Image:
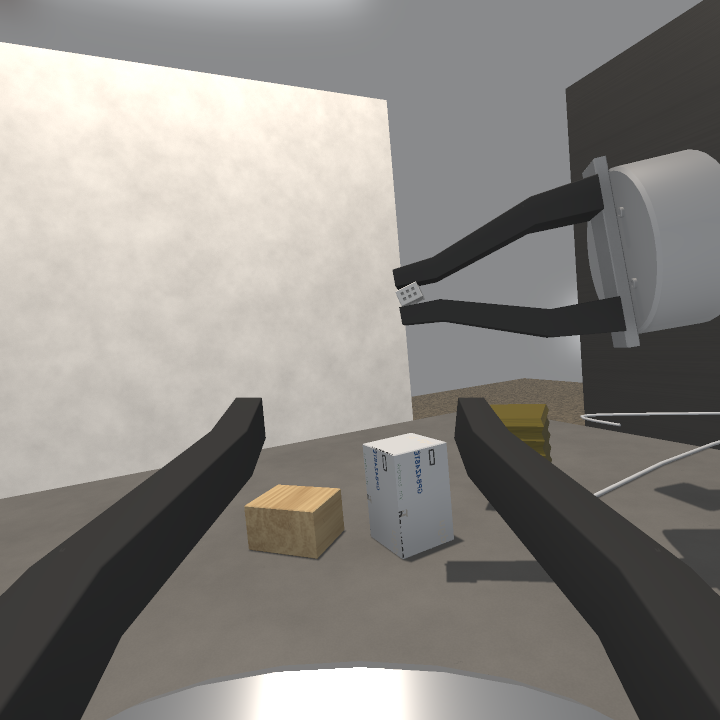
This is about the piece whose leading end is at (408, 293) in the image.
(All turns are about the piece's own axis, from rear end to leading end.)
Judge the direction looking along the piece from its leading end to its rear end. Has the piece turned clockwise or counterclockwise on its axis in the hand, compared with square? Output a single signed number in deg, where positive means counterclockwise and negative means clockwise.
15
